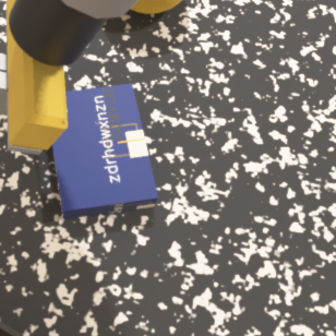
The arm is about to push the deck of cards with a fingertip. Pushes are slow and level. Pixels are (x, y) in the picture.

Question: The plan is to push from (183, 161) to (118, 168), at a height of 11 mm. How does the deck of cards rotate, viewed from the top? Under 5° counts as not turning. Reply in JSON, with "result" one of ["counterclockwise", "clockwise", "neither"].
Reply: {"result": "clockwise"}
